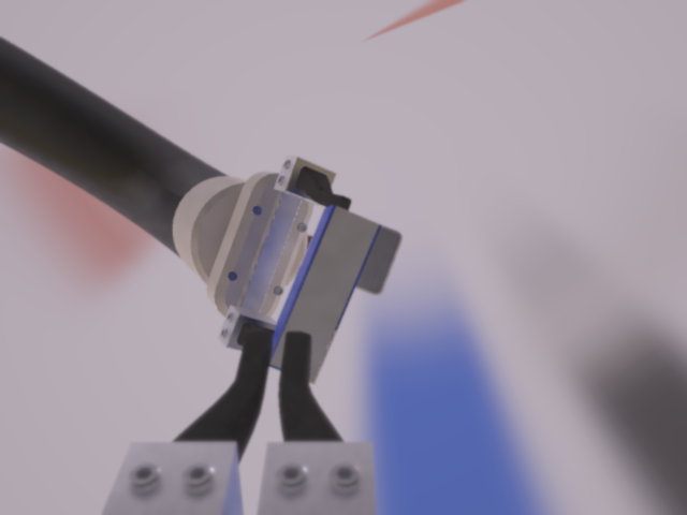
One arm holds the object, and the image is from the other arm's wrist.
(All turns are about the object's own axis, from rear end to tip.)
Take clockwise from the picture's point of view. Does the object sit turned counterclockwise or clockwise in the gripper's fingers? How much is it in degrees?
2° clockwise
